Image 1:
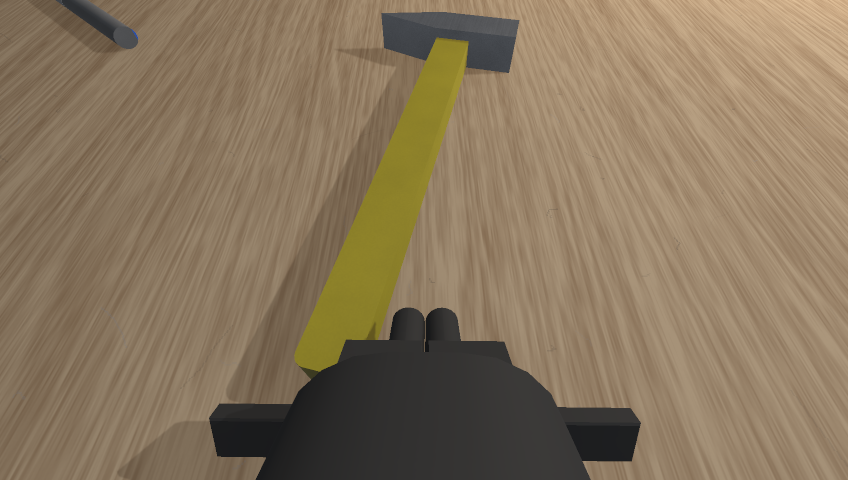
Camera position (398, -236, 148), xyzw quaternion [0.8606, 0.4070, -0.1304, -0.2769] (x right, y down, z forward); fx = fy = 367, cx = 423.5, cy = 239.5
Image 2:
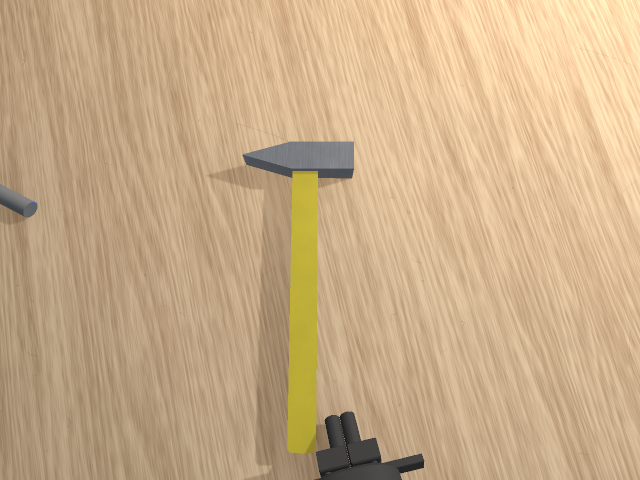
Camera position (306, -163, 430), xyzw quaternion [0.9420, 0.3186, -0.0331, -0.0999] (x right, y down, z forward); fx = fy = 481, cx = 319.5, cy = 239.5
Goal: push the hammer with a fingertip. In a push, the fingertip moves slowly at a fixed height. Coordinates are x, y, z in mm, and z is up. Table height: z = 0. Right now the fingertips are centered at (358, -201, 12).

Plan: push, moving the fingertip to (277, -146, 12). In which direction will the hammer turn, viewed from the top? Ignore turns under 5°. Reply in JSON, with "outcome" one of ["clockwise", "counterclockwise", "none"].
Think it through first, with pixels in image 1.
The push goes from (425, 333) to (408, 159).
In image 1, it goes mostly up.
The center of mass is at (454, 53).
The push's line passes left of the center of mass.
Pushing up, left of the center of mass, turns it clockwise.
Answer: {"outcome": "clockwise"}
